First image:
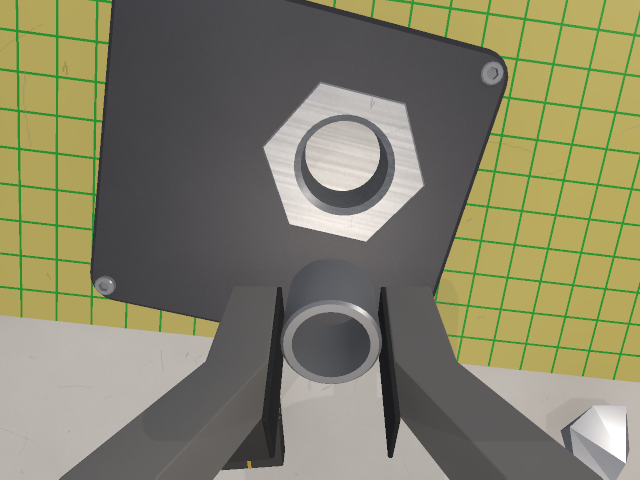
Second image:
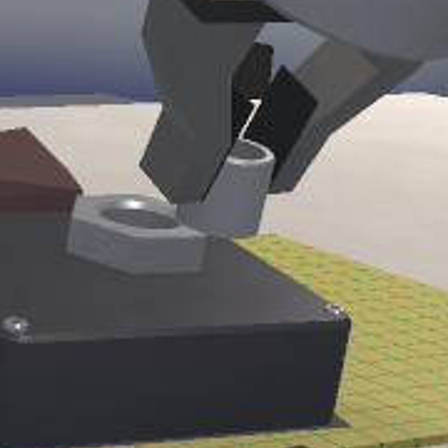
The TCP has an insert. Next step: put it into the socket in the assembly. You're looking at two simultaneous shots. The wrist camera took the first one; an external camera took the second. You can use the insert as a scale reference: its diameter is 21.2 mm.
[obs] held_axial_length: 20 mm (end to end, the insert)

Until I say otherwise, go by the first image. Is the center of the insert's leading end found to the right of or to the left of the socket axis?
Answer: Left
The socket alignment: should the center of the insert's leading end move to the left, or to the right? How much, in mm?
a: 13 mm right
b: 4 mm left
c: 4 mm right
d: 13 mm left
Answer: c
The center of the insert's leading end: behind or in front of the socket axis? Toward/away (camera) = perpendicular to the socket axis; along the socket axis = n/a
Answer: Behind
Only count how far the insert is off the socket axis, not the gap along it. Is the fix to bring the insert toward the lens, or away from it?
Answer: Toward the lens, 31 mm.
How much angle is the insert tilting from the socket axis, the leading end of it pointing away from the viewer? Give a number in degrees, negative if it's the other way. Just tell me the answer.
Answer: -5
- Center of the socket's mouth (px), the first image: [344, 166]
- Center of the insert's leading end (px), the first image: [331, 296]
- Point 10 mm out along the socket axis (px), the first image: [345, 174]
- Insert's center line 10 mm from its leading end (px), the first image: [331, 319]
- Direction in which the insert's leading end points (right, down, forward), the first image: [0.00, -0.39, 0.92]
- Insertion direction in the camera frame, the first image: [0.00, -0.31, 0.95]
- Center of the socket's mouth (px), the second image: [140, 214]
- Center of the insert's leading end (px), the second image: [216, 222]
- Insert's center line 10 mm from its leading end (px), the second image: [225, 184]
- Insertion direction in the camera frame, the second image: [-0.13, 0.94, 0.32]
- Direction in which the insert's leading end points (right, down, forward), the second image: [-0.18, 0.91, 0.38]
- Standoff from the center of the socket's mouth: 8 mm
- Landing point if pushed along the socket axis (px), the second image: [211, 252]
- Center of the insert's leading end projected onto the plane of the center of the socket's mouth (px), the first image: [331, 283]
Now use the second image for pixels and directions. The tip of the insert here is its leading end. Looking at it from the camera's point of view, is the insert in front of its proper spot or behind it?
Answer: front
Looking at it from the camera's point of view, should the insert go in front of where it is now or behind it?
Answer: behind
